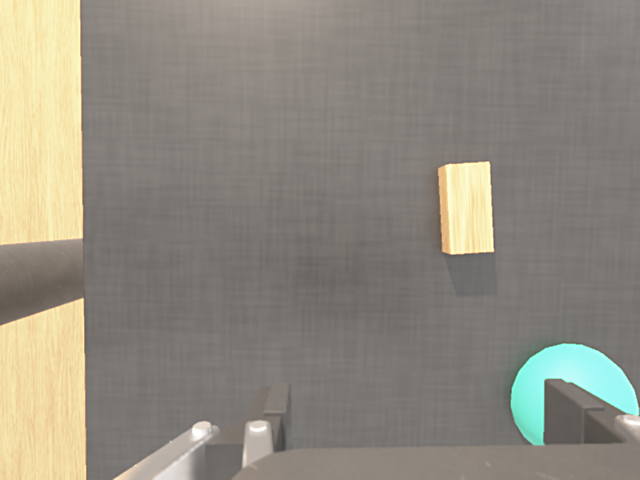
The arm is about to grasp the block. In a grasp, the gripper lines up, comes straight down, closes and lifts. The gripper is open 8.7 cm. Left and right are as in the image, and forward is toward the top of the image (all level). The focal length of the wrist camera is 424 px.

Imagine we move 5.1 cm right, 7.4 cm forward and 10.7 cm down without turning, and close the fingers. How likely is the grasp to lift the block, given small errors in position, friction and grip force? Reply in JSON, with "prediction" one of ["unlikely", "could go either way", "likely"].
{"prediction": "likely"}

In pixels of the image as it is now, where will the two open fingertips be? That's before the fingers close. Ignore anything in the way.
[391, 208] and [539, 205]

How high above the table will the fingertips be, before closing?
1.0 cm

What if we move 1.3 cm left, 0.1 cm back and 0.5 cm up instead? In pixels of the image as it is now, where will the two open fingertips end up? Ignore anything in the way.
[250, 423] and [509, 419]

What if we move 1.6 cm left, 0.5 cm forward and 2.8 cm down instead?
[257, 371] and [468, 368]
